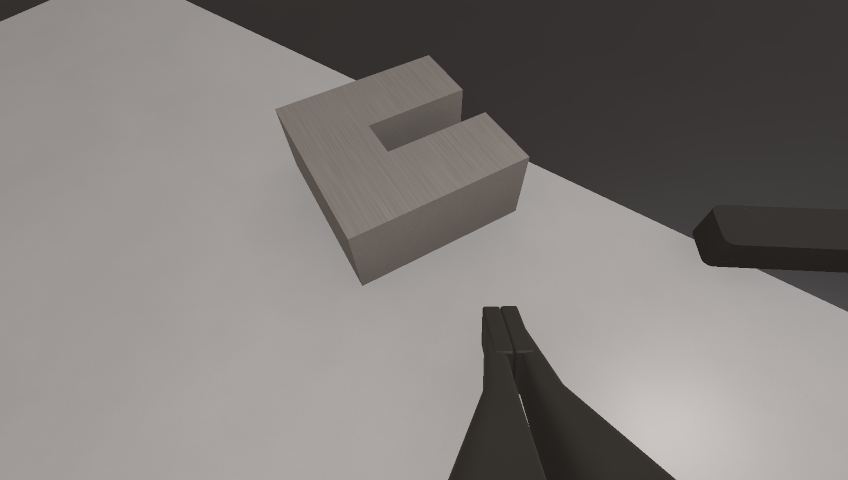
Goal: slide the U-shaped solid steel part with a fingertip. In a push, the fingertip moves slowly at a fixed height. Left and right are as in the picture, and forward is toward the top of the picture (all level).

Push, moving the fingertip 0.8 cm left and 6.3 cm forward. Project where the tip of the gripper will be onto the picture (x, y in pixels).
[466, 187]

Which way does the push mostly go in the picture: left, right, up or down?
up

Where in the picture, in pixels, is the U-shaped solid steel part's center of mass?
[393, 163]

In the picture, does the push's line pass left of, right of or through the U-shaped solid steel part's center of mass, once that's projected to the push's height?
Right of it

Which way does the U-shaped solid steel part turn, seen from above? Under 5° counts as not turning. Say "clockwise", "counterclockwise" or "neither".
counterclockwise
